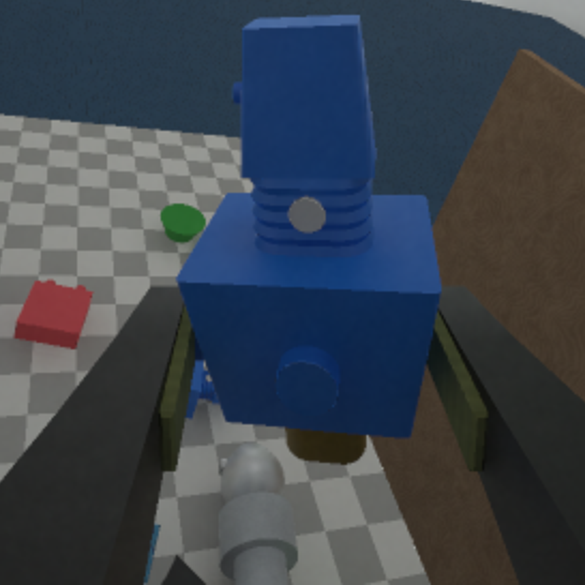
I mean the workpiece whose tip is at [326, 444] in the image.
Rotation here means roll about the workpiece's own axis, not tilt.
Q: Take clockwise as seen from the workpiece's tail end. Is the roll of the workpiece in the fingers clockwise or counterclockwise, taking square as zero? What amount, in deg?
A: Clockwise, 11 degrees
